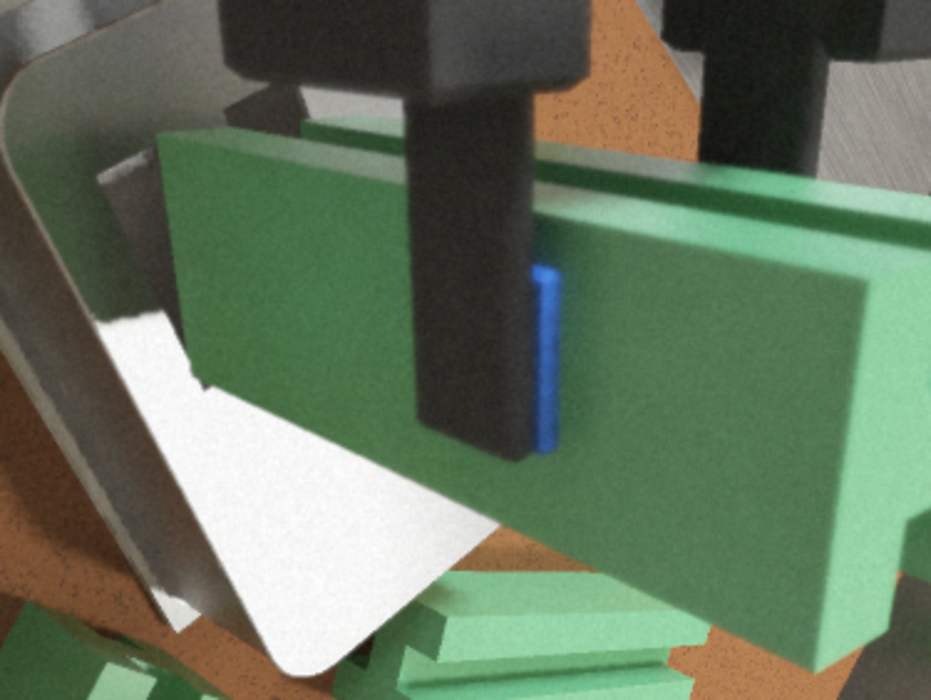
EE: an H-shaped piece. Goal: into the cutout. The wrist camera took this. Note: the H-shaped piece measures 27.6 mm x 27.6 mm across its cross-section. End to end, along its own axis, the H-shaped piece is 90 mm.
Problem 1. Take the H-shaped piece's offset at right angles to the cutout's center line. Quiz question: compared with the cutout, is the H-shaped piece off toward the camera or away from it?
Toward it
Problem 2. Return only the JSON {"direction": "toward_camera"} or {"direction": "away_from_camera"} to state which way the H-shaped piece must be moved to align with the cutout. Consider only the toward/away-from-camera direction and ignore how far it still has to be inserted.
{"direction": "away_from_camera"}
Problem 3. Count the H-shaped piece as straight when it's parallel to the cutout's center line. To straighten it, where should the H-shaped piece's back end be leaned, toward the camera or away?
It should be leaned away from the camera.
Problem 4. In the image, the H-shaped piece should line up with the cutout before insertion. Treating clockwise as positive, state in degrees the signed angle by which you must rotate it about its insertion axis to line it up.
-19°
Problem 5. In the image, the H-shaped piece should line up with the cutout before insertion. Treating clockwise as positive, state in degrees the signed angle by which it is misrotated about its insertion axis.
+19°
